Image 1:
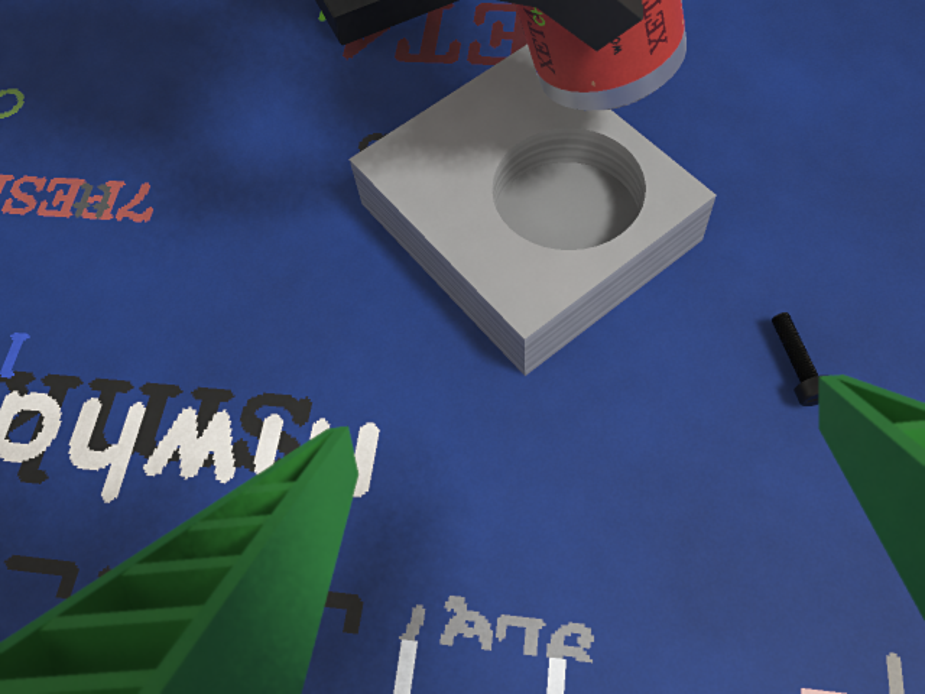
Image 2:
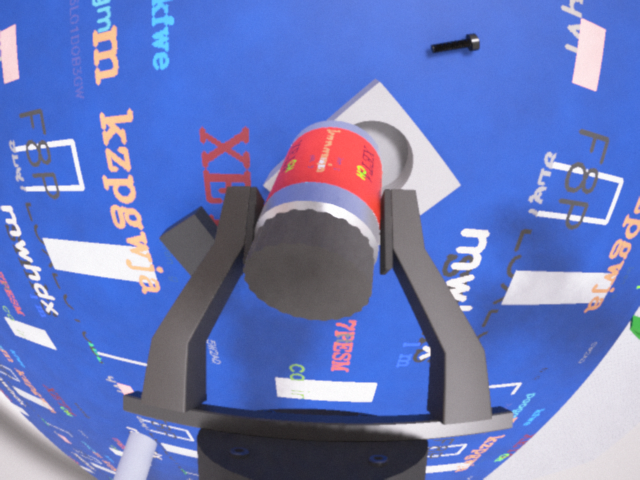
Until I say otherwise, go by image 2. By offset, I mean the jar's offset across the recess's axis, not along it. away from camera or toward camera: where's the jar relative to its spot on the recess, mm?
toward camera, 12 mm
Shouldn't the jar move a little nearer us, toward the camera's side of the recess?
No
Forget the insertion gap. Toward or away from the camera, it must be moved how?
Away from the camera
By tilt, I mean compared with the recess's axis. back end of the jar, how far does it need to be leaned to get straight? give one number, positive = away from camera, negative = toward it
-13.9°
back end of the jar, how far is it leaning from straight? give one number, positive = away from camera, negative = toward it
+13.9°
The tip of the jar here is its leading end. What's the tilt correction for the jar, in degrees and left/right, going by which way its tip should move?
8.9° left
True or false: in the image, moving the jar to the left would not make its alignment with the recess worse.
False
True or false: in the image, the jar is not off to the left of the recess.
False
